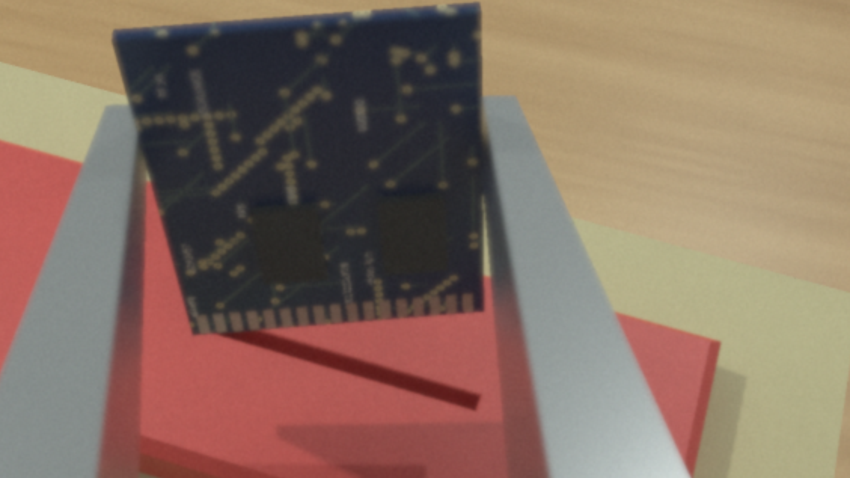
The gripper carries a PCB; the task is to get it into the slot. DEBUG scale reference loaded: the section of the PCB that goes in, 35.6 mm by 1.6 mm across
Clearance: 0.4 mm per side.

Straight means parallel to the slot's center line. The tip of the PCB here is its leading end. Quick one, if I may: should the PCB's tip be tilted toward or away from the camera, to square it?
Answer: Away

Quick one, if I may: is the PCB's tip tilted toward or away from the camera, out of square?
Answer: Toward

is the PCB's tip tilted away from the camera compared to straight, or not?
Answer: no

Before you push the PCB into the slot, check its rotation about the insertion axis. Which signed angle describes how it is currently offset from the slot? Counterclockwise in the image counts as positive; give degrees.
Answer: +21°

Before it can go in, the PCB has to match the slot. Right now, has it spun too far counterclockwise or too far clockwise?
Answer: counterclockwise

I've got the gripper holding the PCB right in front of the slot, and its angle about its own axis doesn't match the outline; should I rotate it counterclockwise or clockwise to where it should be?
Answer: Rotate it 21° clockwise.

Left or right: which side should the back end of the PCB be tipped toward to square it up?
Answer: Right

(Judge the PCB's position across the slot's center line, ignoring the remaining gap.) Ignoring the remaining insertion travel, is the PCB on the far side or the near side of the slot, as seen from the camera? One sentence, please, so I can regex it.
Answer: It is on the near side.

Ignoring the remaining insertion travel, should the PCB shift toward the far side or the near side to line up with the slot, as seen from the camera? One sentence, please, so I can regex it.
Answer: It should shift toward the far side.

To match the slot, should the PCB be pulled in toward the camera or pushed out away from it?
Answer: Pushed out

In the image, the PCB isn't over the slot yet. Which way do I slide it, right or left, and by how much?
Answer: Right, 1.1 mm
